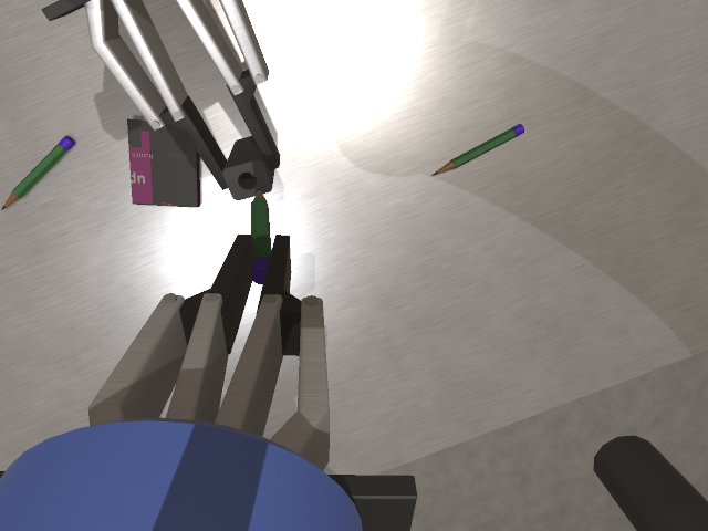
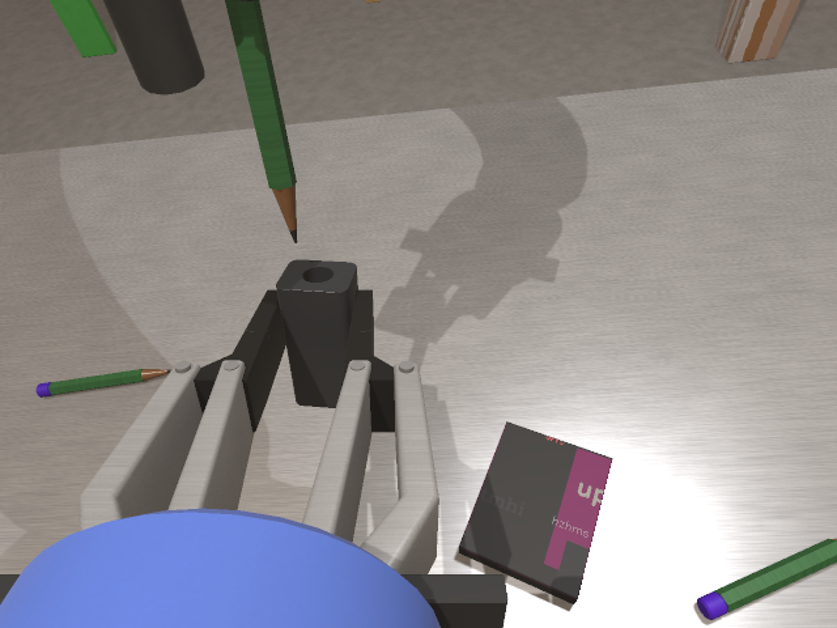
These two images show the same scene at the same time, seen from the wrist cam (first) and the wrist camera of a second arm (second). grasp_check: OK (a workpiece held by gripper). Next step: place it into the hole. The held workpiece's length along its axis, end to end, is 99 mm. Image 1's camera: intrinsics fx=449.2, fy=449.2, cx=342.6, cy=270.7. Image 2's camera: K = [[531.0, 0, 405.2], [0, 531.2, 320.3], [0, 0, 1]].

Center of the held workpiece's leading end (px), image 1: (259, 188)
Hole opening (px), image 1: (247, 181)
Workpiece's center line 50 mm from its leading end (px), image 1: (260, 226)
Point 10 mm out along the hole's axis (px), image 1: (245, 187)
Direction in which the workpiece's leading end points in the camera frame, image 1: [-0.17, -0.55, 0.82]
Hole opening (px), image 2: (318, 274)
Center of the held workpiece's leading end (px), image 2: (295, 242)
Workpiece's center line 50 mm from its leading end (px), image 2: (265, 103)
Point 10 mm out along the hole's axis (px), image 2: (315, 251)
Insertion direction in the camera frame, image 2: [0.01, 0.82, 0.58]
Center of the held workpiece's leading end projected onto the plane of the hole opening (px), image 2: (299, 270)
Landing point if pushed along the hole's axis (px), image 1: (260, 181)
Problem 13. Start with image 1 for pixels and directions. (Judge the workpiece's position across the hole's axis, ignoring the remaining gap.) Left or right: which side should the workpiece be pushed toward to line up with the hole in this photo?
left
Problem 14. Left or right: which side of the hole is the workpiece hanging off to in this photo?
right
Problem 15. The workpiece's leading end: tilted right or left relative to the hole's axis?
Left
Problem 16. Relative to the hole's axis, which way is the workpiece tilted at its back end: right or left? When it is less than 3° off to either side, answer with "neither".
Right
